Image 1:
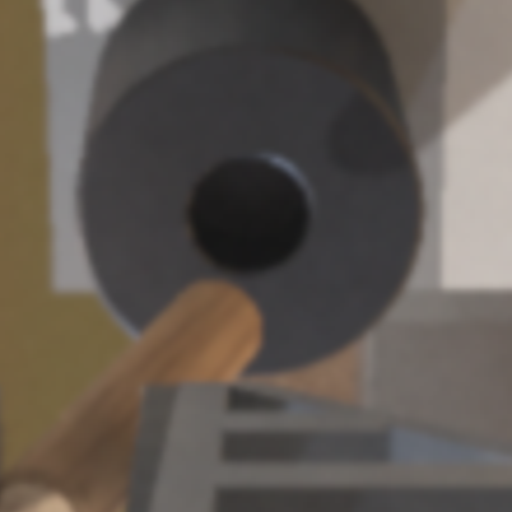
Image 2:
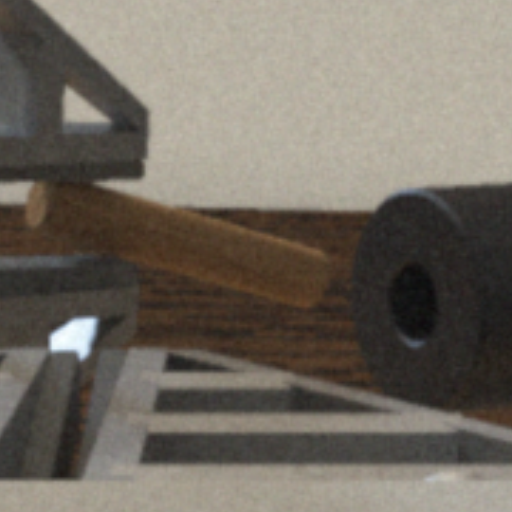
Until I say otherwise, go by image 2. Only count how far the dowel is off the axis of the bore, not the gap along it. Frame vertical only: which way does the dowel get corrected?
Toward the bottom
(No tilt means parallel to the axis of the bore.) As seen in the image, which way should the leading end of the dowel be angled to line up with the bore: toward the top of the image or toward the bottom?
top
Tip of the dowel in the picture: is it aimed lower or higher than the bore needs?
lower
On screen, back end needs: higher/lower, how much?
Lower, 17°
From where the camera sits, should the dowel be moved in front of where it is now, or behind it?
in front
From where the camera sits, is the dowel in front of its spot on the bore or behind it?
behind
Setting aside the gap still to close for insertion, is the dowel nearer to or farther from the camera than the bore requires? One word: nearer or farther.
farther
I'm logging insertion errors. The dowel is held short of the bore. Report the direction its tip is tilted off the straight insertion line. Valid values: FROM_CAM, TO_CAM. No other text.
FROM_CAM
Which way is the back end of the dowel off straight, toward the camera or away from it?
Toward the camera, by 5°.
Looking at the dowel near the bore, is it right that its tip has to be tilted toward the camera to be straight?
Yes
